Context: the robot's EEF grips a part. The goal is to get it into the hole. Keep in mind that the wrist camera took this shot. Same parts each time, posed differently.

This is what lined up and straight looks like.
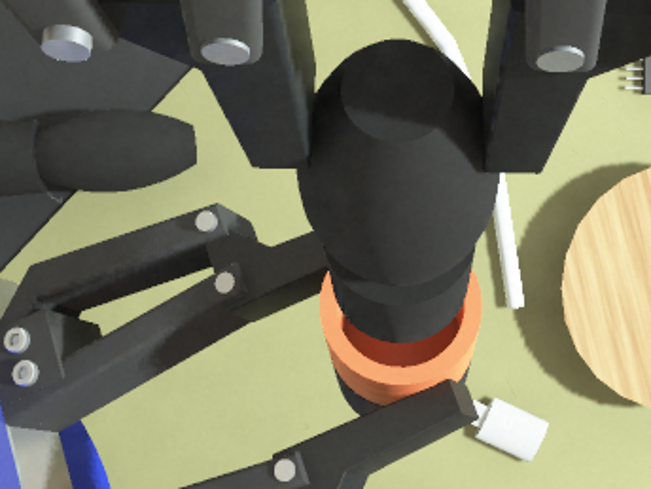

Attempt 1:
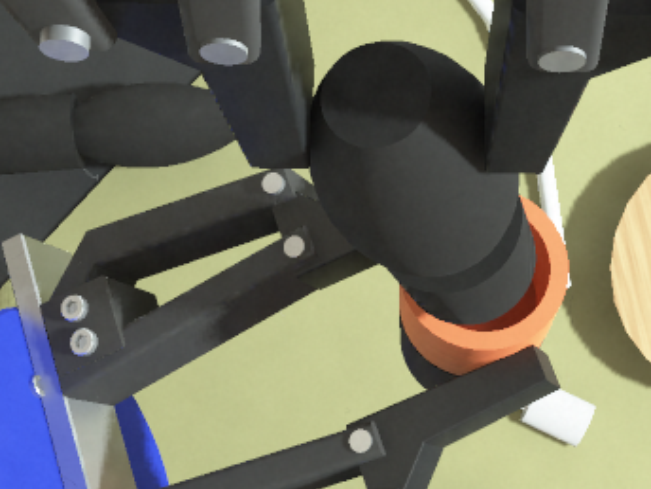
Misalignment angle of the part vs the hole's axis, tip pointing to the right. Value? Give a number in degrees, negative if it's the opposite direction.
10

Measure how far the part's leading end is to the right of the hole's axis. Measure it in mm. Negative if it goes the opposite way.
-3.1

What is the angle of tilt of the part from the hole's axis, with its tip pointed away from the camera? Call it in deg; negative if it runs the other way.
5
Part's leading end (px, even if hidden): (468, 259)
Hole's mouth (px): (483, 266)
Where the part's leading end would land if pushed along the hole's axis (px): (466, 270)

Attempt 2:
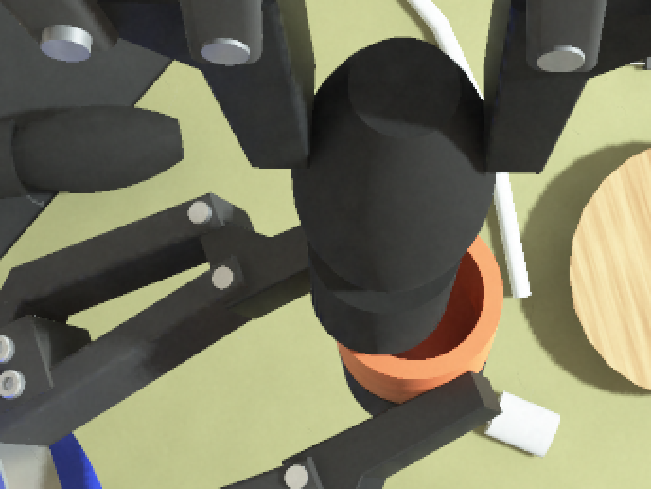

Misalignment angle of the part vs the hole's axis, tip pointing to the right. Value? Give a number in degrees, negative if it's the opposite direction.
-3

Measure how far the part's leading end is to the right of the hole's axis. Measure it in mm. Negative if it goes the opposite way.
-6.6

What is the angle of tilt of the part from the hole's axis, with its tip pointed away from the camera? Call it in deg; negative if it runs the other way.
-2
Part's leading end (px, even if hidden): (379, 290)
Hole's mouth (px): (415, 292)
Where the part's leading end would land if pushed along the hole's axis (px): (379, 292)

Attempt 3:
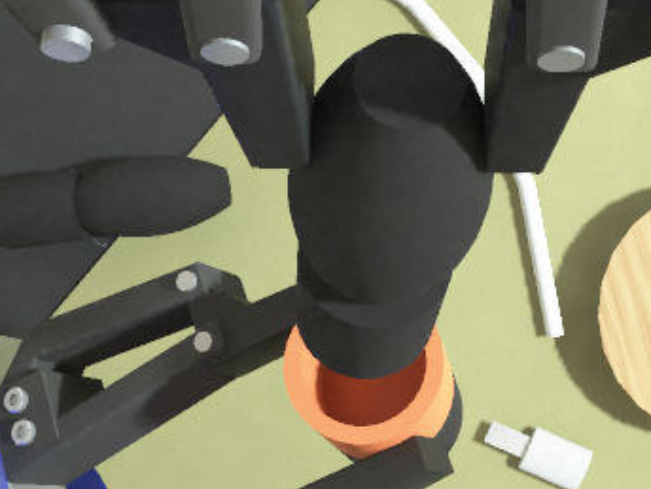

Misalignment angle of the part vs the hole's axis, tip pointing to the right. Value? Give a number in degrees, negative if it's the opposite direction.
-12

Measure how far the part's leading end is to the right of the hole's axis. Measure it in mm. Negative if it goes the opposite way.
3.8

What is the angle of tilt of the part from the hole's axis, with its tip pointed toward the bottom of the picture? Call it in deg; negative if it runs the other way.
6
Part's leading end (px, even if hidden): (364, 314)
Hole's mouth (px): (363, 362)
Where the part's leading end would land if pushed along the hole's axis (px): (382, 344)

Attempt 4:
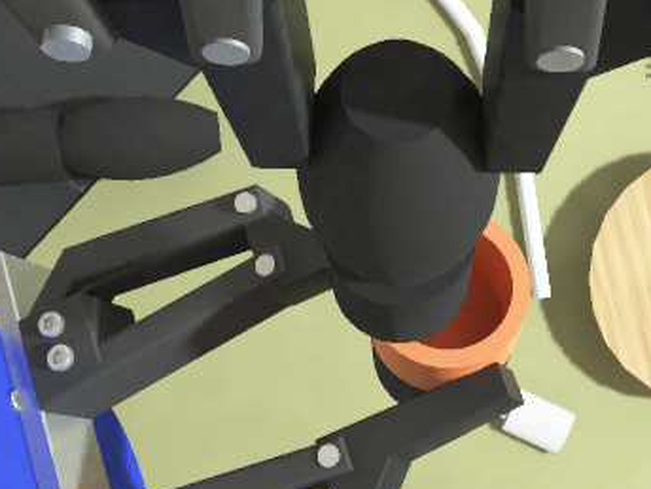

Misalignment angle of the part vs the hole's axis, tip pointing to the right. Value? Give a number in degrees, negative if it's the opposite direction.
0

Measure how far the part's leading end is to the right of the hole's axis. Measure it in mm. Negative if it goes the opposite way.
-9.1

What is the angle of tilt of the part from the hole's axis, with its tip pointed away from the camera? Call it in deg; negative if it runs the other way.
0
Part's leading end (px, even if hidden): (400, 278)
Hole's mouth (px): (448, 286)
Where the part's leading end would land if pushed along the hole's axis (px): (400, 296)

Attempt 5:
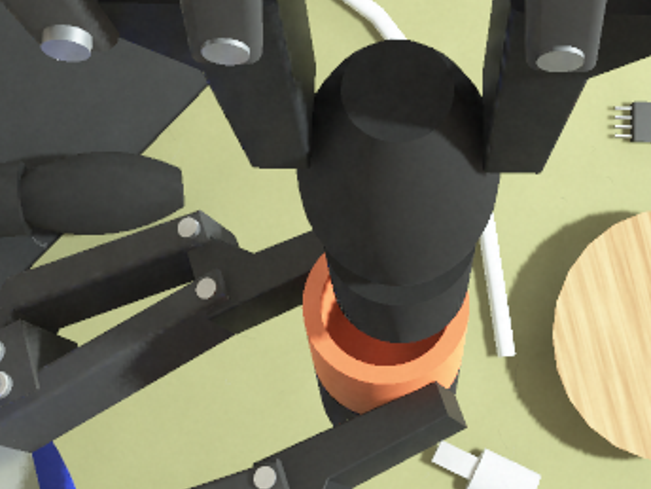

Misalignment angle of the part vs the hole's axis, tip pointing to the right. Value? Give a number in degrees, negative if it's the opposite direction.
0

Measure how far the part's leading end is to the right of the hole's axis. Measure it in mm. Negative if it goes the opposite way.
2.8

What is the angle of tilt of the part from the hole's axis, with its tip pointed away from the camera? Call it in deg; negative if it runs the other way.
5
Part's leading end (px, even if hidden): (400, 278)
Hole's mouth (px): (386, 303)
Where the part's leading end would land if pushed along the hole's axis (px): (400, 302)
